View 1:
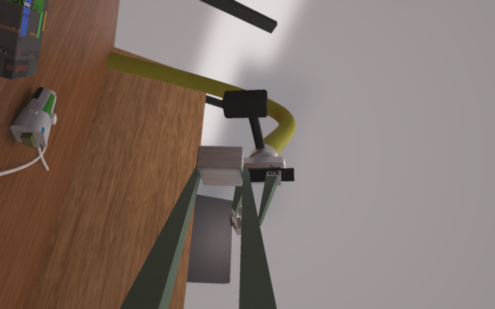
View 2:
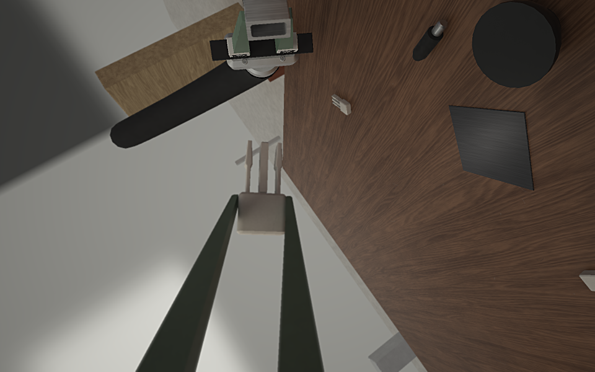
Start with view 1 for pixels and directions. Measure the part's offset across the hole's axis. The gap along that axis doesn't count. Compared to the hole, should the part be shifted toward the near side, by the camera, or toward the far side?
Toward the far side, 7.7 mm.
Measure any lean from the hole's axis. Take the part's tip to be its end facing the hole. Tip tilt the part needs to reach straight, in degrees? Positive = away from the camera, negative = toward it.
-10°
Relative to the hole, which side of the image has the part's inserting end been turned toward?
Left
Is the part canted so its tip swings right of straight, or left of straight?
Left
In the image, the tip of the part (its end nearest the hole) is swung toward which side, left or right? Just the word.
left
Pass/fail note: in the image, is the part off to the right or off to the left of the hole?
Off to the right
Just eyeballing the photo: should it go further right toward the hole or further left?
It should go further left.
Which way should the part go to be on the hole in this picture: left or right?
left
